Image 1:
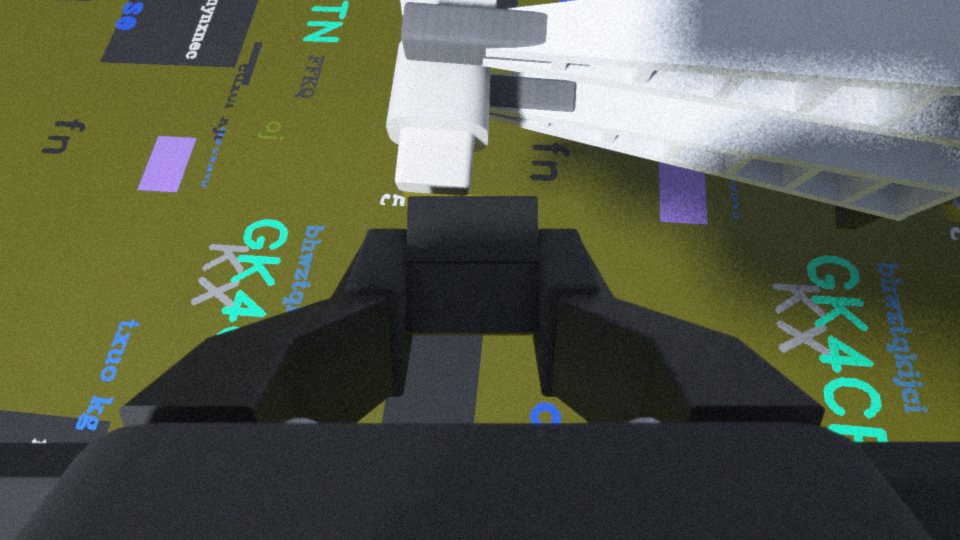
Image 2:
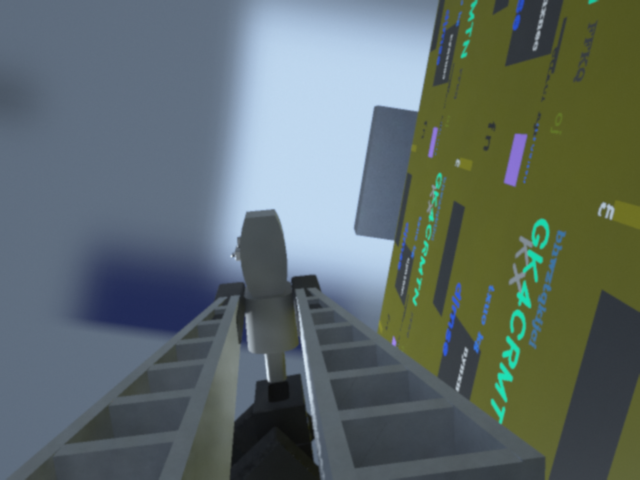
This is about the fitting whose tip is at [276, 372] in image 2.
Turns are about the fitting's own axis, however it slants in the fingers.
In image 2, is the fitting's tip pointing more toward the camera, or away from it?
Away
